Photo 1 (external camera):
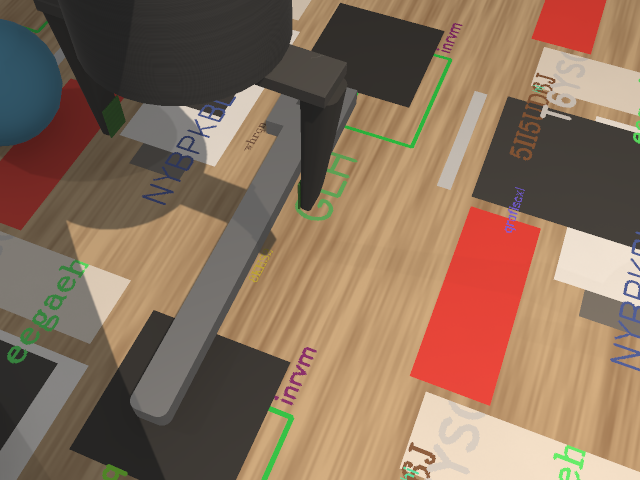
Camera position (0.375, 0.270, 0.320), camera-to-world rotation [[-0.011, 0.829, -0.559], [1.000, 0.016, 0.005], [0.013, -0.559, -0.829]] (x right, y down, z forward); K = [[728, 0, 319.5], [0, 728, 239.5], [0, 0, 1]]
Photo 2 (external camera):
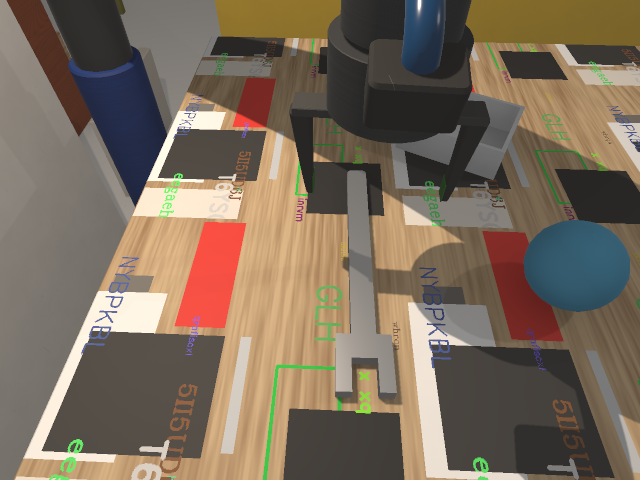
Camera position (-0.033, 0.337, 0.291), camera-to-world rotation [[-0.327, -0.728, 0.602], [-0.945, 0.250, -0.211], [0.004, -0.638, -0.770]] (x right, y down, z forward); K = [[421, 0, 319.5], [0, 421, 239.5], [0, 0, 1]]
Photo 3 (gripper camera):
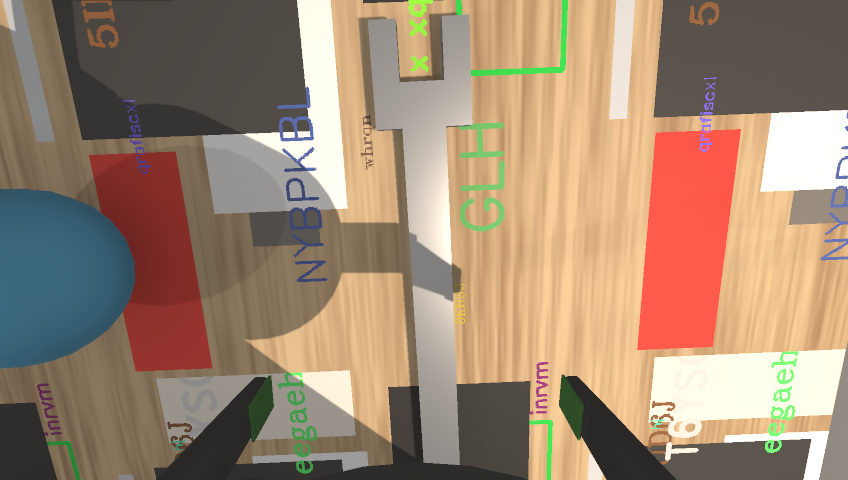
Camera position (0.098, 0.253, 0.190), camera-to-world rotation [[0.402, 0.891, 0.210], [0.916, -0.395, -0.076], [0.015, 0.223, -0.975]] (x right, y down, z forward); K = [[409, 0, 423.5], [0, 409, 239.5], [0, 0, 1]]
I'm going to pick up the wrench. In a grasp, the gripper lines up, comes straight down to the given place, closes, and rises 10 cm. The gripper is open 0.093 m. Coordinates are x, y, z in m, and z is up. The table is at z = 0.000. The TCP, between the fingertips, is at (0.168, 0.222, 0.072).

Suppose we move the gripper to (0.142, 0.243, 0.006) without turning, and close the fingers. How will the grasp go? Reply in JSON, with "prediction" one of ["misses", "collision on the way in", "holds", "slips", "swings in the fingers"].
{"prediction": "holds"}
